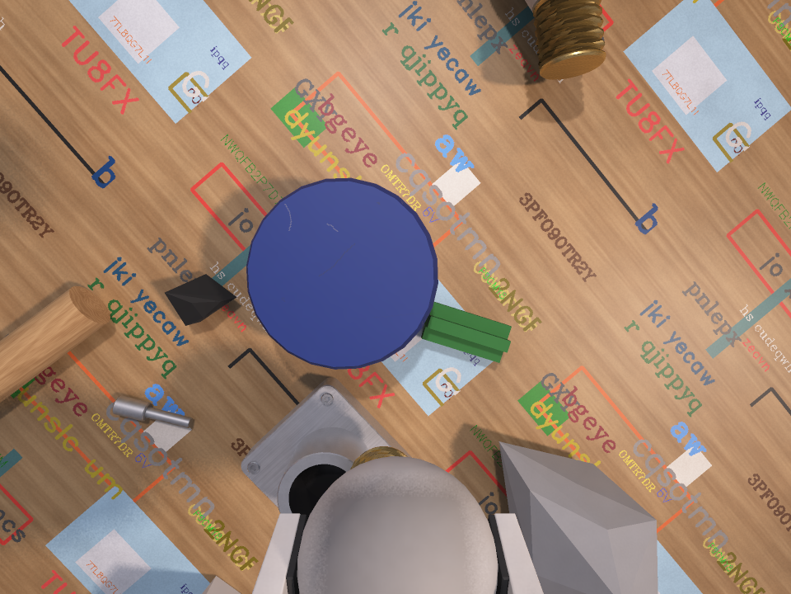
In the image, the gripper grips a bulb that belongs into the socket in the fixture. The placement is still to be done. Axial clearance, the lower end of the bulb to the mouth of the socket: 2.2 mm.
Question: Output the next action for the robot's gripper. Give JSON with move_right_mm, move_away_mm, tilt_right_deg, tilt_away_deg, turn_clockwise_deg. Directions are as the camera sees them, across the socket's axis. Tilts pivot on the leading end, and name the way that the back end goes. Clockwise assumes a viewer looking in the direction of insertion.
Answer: {"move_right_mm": -20.9, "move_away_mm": 11.0, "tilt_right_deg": -3, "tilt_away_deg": 5, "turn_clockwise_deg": 0}
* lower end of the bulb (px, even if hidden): (382, 479)
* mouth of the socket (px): (324, 498)
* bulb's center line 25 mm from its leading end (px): (387, 507)
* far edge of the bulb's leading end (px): (378, 510)
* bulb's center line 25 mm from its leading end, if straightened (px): (382, 513)
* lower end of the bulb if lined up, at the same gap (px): (323, 501)
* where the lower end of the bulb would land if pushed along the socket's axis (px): (382, 476)
